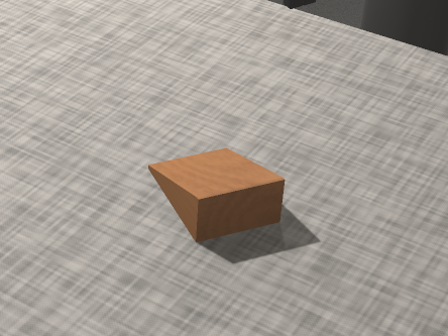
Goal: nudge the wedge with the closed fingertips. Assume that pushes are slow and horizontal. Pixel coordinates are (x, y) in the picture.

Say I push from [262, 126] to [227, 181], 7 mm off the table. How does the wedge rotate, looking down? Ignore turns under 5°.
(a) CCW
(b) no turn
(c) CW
a
